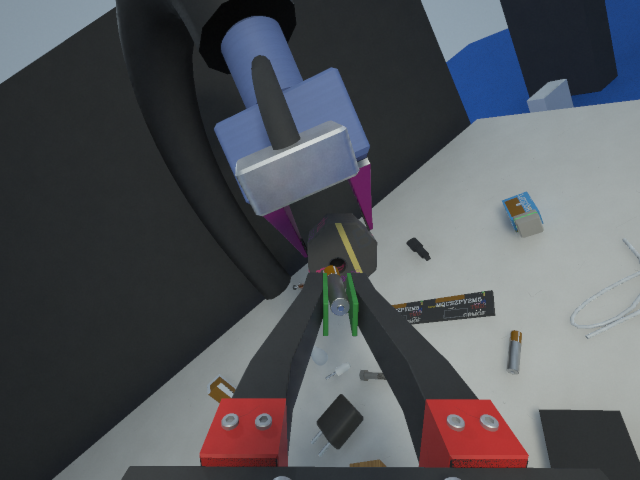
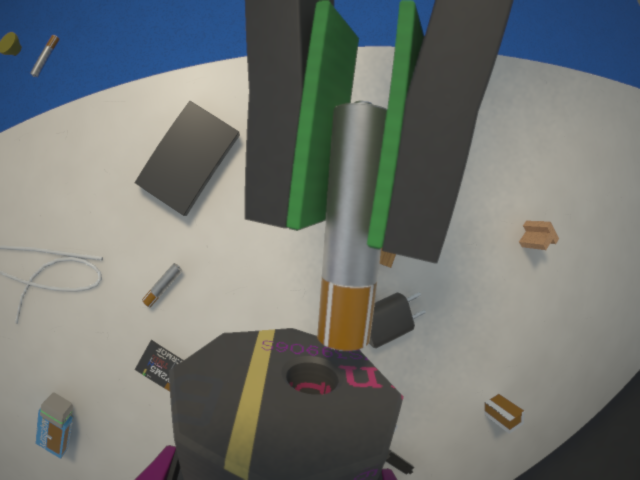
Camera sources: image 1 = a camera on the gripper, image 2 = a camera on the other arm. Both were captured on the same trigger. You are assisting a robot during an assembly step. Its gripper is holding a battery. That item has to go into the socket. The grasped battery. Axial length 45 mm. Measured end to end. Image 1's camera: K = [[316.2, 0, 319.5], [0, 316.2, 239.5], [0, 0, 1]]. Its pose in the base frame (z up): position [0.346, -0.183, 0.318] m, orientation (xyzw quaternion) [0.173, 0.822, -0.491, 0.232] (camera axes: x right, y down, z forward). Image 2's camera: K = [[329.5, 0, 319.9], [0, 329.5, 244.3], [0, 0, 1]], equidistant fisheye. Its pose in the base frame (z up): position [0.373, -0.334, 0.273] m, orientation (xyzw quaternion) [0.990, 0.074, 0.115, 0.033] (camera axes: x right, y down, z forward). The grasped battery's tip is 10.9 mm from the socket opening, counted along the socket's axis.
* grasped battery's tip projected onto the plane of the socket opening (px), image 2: (335,381)
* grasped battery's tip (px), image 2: (343,339)
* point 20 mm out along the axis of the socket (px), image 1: (339,277)
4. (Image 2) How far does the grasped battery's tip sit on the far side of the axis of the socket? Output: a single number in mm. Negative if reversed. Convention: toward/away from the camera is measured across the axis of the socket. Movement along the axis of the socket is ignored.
-1.2
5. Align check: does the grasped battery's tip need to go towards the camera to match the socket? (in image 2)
no
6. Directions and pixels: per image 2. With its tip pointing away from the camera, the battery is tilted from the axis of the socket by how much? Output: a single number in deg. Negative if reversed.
-4
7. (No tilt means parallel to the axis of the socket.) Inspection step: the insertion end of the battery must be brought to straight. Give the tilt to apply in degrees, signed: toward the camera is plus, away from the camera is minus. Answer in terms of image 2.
-4°
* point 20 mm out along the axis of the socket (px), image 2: (325,292)
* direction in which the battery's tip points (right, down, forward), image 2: [-0.07, 0.98, 0.19]
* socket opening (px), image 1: (337,266)
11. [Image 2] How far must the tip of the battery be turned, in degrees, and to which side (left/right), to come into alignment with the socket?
4 degrees, left
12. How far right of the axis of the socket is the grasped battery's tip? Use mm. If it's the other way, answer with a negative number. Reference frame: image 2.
5.0
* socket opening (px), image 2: (312,373)
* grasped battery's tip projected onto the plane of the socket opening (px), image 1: (330,267)
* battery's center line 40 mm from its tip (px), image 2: (361,130)
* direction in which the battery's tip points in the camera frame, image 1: [-0.08, -0.31, 0.95]
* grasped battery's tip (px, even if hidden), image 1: (330,272)
